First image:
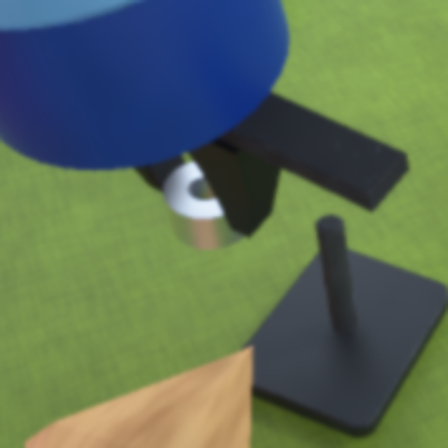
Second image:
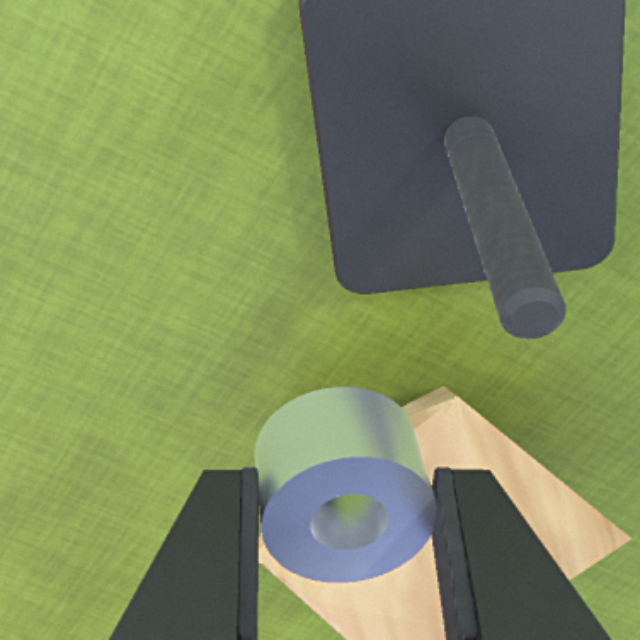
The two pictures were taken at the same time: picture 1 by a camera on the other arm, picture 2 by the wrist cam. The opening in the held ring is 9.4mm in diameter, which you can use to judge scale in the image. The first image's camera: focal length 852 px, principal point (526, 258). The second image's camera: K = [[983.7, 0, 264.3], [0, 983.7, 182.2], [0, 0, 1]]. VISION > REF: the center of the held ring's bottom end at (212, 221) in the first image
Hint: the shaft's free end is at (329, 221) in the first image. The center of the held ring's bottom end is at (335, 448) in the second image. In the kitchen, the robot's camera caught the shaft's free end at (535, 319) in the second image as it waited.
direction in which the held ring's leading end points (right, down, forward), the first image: [-0.16, 0.66, 0.74]
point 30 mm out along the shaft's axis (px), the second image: (606, 516)
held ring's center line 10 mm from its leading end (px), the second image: (346, 507)
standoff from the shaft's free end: 2.8 mm
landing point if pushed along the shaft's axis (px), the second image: (334, 432)
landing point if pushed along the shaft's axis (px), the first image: (214, 228)

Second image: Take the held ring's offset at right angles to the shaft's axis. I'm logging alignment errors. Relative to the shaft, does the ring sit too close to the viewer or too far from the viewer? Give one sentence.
It sits too far from the viewer.

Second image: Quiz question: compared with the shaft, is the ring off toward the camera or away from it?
Away from it

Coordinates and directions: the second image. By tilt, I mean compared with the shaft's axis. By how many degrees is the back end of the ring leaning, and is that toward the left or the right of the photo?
5°, toward the right.

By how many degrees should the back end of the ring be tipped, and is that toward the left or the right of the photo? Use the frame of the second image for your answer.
5°, toward the left.

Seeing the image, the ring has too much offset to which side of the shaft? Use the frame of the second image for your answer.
The left

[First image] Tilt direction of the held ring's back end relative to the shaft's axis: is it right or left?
right
